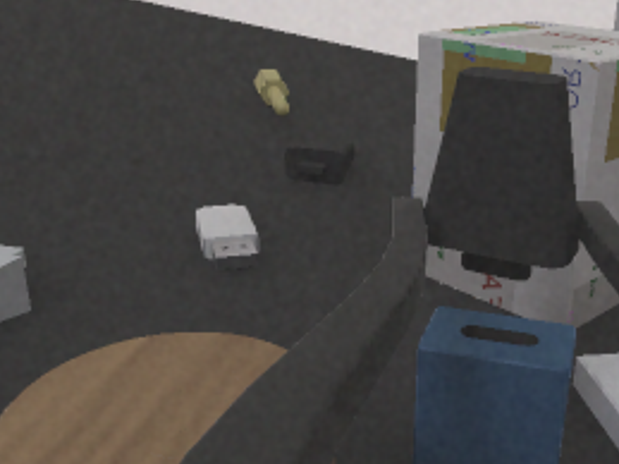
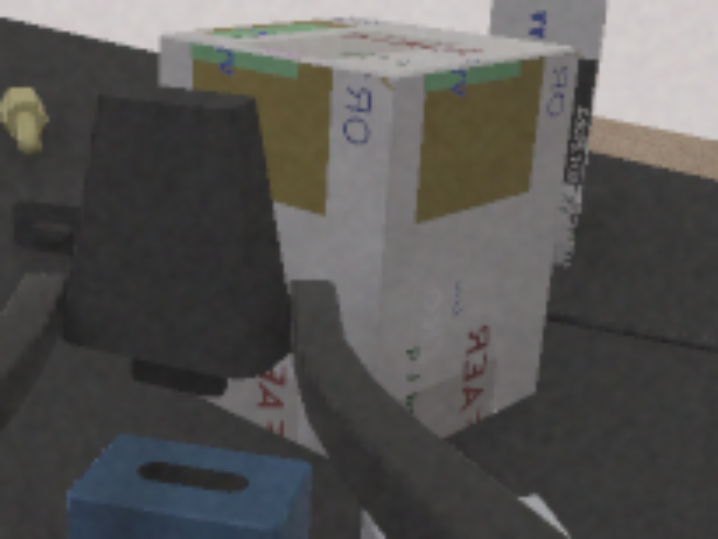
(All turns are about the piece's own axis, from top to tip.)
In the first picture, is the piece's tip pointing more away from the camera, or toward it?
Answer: away
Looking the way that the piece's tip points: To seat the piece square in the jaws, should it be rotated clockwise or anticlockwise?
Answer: anticlockwise
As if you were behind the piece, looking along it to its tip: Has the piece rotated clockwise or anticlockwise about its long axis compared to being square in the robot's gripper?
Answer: clockwise
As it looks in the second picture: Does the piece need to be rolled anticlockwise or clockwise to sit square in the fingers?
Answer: anticlockwise
